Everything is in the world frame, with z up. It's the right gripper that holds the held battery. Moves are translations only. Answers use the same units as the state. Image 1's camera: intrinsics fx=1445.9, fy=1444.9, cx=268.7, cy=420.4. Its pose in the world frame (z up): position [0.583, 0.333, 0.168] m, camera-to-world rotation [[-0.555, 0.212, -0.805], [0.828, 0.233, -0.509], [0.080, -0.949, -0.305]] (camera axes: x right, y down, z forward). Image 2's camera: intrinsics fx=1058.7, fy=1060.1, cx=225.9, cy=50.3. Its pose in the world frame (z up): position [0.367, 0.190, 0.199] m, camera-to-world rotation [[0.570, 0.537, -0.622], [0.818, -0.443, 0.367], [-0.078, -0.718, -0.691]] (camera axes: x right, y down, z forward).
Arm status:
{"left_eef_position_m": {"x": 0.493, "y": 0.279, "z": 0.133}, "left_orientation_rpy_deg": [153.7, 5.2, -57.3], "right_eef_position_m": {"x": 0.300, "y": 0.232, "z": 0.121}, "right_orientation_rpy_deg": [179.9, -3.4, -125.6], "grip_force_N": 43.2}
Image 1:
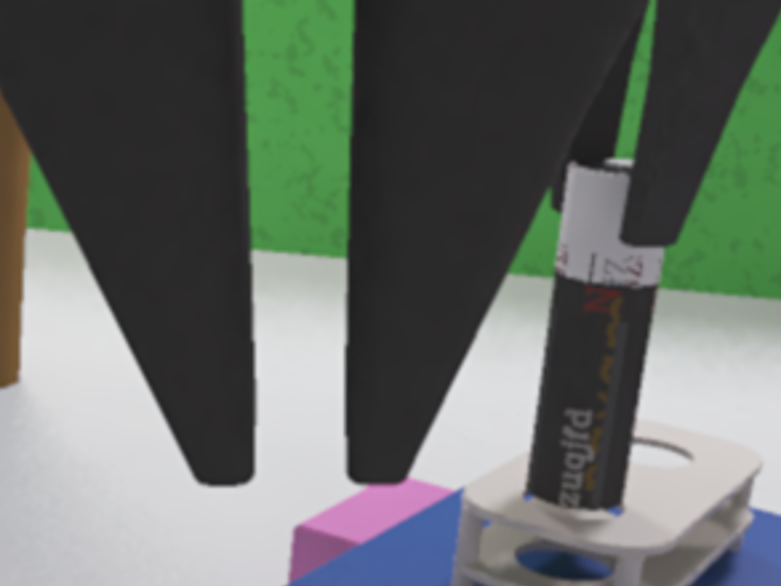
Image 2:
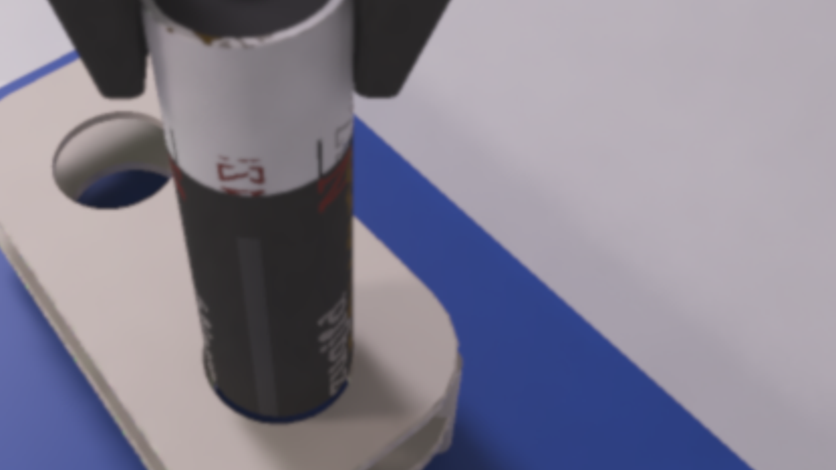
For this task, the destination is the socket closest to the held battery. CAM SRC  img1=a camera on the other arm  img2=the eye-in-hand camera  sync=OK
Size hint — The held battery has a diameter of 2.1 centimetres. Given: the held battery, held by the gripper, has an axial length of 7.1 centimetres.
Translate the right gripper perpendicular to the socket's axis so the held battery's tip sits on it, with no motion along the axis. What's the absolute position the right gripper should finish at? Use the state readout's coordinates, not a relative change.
{"x": 0.300, "y": 0.232, "z": 0.121}
